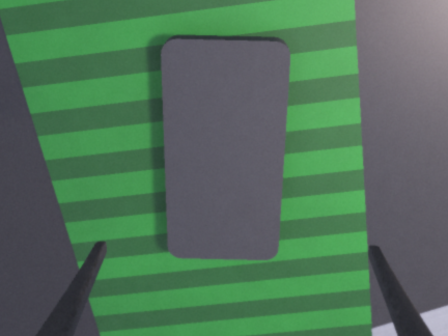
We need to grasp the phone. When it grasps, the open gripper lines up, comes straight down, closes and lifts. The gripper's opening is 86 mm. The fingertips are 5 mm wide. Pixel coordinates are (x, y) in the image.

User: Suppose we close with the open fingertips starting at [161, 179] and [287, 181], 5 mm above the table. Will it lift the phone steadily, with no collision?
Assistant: Yes
